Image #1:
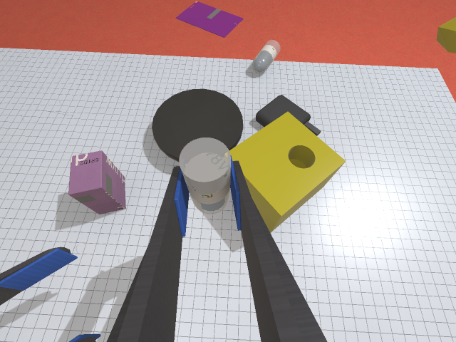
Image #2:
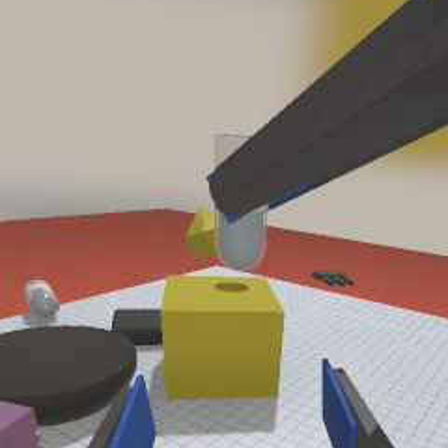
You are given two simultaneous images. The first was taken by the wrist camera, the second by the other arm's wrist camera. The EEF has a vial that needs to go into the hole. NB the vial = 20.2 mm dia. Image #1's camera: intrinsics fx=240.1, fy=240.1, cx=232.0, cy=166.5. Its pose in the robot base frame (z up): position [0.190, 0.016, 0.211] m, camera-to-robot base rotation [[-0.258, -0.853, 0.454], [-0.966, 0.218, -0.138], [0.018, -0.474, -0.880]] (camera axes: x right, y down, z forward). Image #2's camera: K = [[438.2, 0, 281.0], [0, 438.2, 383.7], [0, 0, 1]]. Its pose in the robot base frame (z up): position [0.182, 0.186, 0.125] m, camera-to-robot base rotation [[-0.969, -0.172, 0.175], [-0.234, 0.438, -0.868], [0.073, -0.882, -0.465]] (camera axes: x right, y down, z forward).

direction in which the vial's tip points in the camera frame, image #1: [-0.02, 0.47, 0.88]
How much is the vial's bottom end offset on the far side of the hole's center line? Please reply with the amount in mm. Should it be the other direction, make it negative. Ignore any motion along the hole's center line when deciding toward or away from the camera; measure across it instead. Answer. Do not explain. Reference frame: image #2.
-81.7
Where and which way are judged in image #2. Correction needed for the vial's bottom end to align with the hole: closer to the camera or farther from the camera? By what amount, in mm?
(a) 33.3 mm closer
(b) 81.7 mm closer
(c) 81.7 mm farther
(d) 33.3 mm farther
c
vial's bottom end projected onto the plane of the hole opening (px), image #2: [237, 338]
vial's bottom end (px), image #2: [239, 270]
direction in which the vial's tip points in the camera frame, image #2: [-0.07, 0.88, 0.47]
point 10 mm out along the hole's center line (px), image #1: [305, 149]
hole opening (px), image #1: [301, 156]
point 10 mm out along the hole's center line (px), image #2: [231, 270]
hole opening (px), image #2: [231, 287]
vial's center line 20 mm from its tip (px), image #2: [241, 219]
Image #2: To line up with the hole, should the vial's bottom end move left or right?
left
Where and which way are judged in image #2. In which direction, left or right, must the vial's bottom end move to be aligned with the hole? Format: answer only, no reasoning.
left
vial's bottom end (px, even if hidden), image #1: [212, 201]
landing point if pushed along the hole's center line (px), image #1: [214, 216]
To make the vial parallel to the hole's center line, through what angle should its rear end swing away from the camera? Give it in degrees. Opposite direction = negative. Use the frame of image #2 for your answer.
0
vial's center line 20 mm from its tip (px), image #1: [209, 187]
